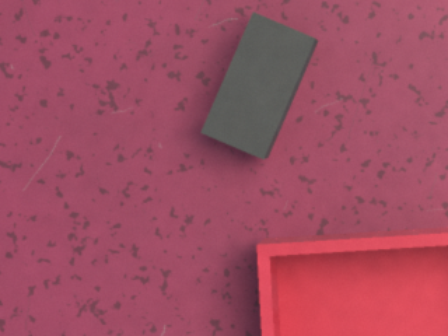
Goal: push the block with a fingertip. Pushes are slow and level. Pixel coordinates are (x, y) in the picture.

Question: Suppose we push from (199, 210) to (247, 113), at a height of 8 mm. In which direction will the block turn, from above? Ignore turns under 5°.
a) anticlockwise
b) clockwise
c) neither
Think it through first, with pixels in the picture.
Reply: In the picture, it goes mostly up.
The center of mass is at (260, 85).
The push's line passes through the center of mass.
Pushing up, through the center of mass, slides it with almost no turn.
Answer: c
